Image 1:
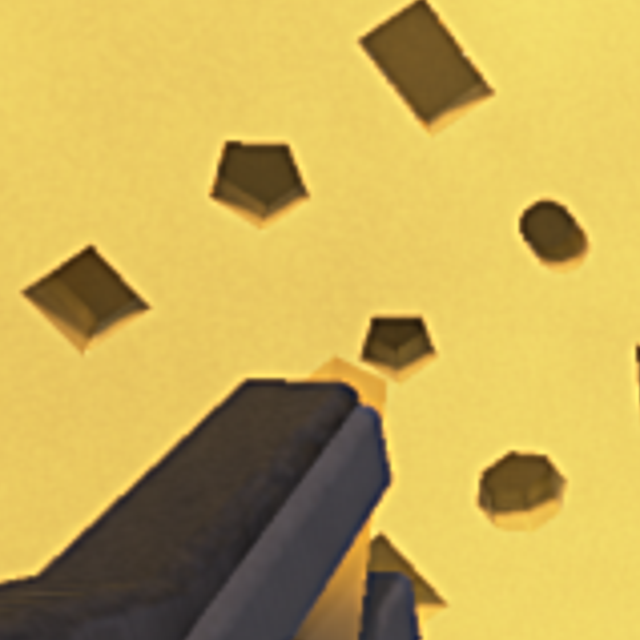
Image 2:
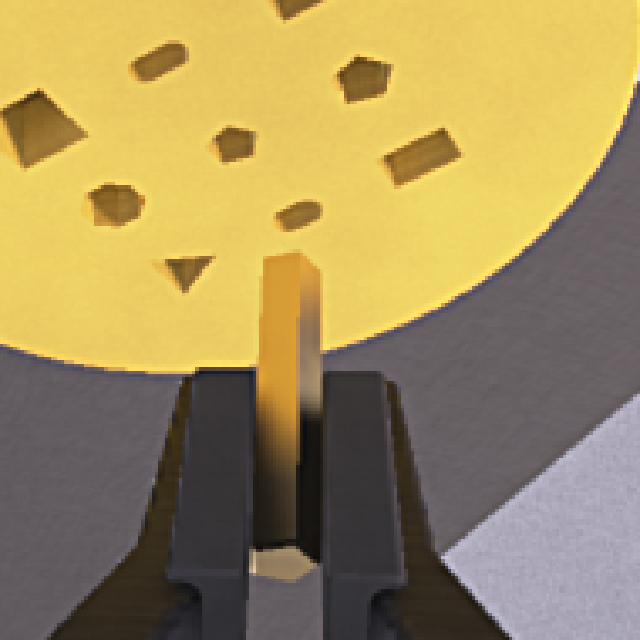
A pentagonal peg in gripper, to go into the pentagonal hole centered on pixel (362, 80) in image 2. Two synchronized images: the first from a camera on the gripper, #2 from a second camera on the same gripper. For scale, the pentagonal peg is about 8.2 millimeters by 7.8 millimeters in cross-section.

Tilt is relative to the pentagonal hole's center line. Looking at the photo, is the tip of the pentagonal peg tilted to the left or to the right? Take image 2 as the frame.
To the right.
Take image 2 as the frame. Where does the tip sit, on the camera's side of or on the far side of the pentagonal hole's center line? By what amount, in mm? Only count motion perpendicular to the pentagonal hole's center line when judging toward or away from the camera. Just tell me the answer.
2.4 mm to the far side
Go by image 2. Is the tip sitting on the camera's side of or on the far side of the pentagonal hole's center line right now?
far side
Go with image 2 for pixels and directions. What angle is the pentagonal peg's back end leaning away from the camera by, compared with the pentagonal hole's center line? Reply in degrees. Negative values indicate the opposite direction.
-8
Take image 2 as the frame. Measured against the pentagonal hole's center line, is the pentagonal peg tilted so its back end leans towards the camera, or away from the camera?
towards
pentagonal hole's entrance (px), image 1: (259, 182)
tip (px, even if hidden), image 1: (343, 395)
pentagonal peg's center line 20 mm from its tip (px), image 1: (324, 510)
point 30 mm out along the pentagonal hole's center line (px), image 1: (244, 239)
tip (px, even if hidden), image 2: (289, 268)
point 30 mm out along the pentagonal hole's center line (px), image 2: (407, 236)
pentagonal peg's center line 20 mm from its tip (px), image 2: (286, 387)
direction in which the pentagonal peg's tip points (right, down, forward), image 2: [0.05, -0.66, 0.75]
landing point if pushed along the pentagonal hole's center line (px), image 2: (258, 117)
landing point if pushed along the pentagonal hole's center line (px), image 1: (341, 318)
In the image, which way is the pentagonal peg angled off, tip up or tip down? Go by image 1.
Tip up
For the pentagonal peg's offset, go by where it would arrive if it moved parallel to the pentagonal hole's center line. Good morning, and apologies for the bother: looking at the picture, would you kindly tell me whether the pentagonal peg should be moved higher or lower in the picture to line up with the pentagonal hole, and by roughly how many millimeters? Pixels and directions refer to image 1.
Higher, by 15.0 mm
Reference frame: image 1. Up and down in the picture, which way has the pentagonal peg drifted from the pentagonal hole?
Down
